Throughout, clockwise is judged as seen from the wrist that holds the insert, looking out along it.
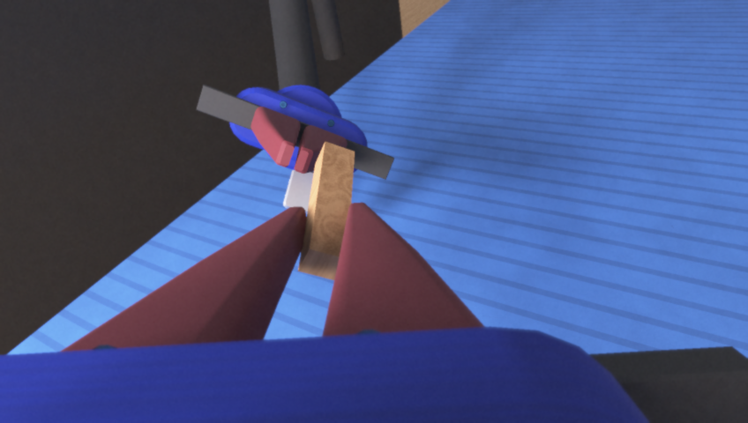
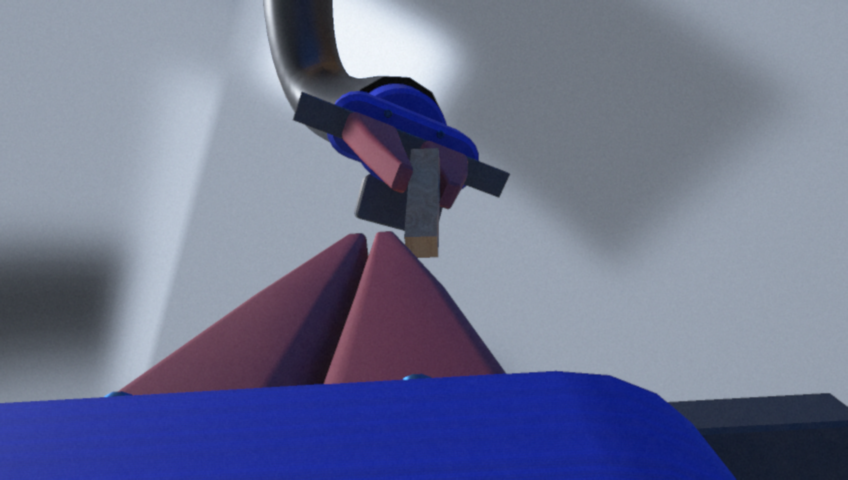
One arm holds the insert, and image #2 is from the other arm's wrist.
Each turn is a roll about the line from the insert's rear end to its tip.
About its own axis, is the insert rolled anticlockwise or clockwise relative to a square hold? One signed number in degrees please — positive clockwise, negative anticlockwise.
27
